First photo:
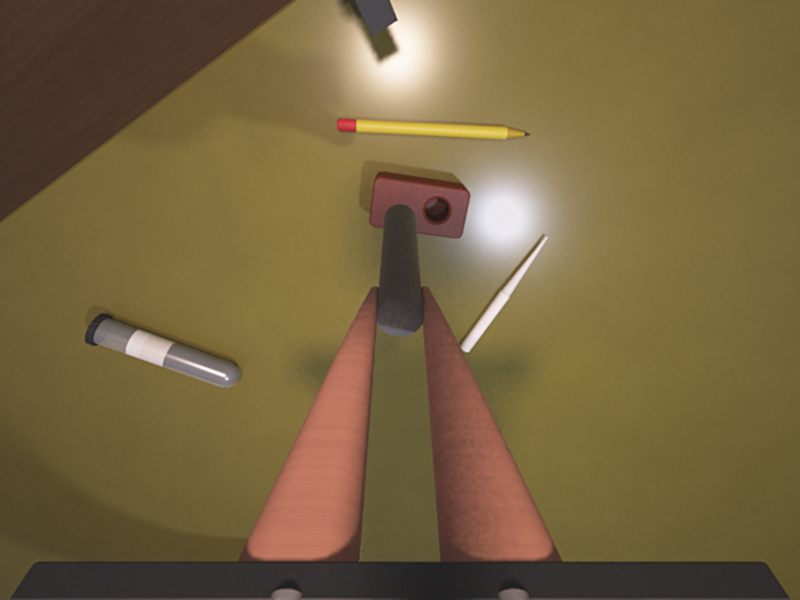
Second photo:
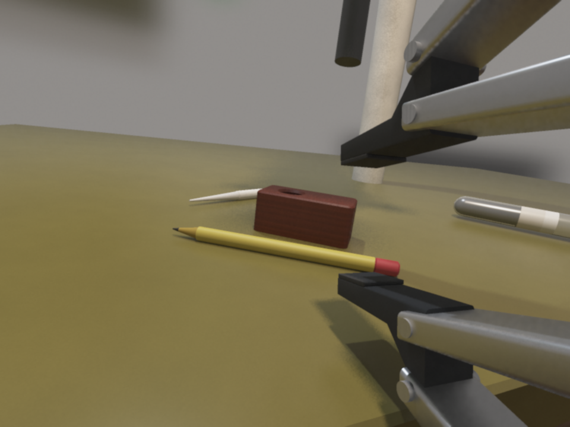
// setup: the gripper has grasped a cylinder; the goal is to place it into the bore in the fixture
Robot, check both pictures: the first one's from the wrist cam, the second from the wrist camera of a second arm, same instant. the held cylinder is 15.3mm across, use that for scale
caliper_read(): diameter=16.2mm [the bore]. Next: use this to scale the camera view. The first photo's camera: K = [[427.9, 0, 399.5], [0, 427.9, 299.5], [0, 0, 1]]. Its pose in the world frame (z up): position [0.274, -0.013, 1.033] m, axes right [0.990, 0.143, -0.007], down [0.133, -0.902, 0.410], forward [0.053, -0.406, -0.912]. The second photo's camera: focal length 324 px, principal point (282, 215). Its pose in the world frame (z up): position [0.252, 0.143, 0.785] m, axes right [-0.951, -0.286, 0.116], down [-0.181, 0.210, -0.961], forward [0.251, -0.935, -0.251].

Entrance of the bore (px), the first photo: (437, 210)
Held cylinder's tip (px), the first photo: (400, 219)
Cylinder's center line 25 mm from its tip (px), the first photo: (400, 241)
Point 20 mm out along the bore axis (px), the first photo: (439, 217)
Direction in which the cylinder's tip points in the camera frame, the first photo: [0.00, -0.55, 0.84]
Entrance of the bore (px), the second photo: (291, 191)
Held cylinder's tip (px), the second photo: (347, 62)
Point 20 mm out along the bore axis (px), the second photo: (295, 163)
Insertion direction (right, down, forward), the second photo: [-0.12, 0.96, 0.25]
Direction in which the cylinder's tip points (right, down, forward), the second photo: [-0.13, 0.99, 0.10]
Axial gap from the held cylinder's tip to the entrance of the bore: 83 mm
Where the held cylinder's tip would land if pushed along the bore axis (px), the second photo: (326, 200)
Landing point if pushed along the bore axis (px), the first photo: (400, 189)
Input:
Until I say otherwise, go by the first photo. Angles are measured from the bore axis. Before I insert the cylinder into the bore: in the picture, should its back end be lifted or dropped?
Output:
Lifted
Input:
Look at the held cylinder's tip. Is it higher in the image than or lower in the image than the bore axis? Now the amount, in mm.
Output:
14 mm higher
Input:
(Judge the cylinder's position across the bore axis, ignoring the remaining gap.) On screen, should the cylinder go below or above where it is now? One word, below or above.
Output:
below
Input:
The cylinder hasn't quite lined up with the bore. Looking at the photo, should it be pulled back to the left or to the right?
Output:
It should be pulled back to the right.
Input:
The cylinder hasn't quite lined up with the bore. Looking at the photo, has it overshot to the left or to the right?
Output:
It has overshot to the left.
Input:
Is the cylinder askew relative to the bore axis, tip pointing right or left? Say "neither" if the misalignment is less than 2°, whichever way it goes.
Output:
neither
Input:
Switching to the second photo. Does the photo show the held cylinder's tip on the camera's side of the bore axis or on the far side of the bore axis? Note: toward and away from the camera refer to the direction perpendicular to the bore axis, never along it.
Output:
Camera's side
